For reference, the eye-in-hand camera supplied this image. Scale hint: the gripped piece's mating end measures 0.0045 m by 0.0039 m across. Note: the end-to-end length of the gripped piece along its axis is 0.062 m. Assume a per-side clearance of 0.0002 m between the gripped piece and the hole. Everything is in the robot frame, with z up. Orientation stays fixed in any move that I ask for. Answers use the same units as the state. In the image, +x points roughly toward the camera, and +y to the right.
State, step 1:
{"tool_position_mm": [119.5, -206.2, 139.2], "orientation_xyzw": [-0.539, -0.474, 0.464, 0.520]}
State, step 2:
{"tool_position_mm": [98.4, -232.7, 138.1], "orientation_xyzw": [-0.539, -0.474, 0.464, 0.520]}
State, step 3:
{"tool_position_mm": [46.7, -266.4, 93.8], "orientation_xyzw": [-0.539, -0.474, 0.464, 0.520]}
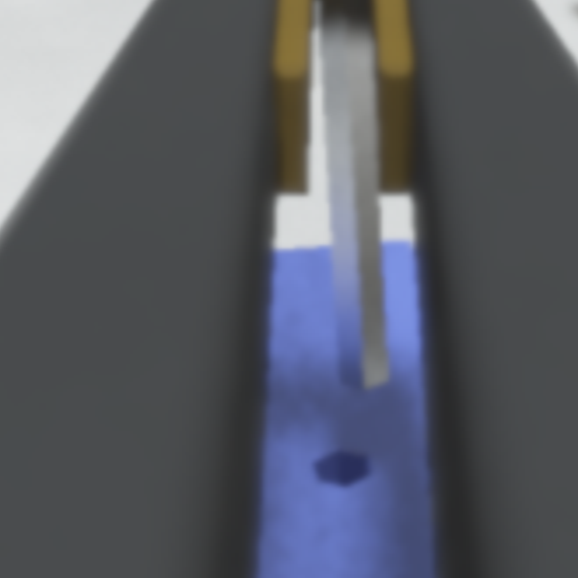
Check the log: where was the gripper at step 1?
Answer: [119.5, -206.2, 139.2]
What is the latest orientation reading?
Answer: [-0.539, -0.474, 0.464, 0.520]
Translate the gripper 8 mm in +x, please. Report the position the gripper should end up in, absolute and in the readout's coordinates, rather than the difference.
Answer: [54.7, -266.4, 93.8]
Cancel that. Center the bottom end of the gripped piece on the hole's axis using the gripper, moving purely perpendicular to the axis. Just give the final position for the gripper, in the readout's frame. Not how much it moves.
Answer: [46.5, -268.3, 93.8]
